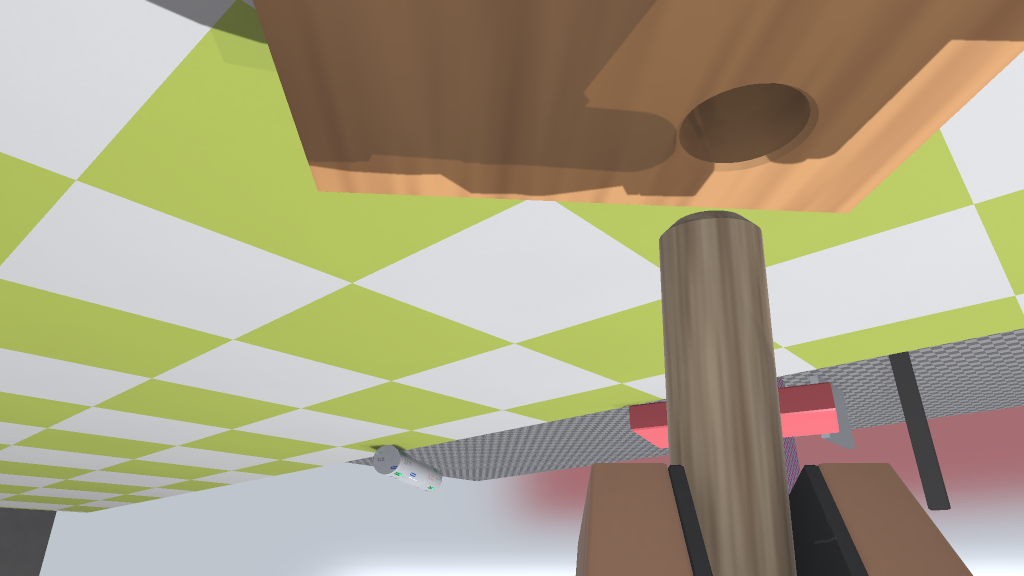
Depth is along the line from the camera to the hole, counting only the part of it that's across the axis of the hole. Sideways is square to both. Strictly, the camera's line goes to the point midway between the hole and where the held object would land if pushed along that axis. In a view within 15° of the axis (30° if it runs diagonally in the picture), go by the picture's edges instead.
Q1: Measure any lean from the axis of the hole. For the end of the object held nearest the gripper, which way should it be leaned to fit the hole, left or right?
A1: right

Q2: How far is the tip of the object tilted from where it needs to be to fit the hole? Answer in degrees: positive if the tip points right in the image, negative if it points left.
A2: +4°

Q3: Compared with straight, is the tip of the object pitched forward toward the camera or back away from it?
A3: The tip is pitched forward toward the camera.

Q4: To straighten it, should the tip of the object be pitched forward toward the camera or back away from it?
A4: The tip should be pitched back away from the camera.

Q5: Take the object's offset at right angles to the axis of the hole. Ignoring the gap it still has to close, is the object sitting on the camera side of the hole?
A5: No

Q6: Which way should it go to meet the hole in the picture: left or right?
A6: Right
